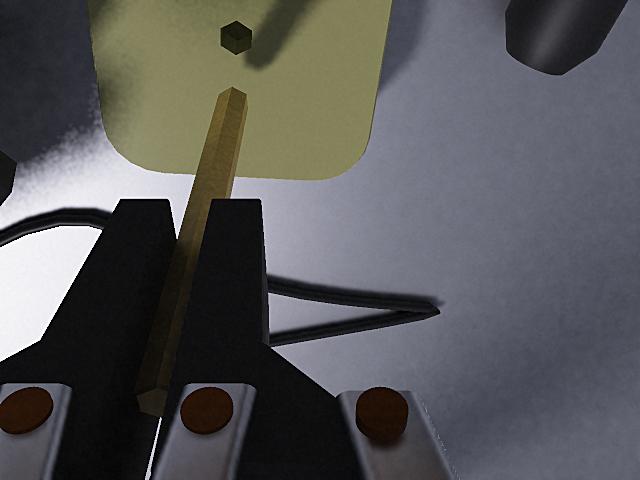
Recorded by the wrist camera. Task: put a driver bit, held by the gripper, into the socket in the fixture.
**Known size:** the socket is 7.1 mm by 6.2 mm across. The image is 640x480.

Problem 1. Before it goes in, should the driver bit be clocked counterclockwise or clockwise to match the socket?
clockwise
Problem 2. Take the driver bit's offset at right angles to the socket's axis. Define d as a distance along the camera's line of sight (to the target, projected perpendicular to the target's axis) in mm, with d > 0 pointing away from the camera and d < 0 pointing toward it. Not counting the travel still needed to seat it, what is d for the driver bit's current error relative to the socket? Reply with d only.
10.2
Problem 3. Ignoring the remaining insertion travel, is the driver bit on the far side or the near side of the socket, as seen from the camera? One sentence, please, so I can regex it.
It is on the far side.
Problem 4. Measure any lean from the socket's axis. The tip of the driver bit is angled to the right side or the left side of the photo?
It is angled to the right side.
